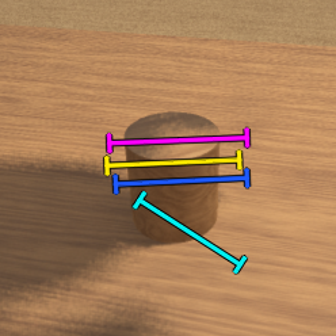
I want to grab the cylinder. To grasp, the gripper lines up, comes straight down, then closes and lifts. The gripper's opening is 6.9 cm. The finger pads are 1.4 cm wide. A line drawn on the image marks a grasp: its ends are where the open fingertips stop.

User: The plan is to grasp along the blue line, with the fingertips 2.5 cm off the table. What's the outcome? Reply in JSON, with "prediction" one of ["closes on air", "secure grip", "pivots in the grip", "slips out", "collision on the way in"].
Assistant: {"prediction": "secure grip"}
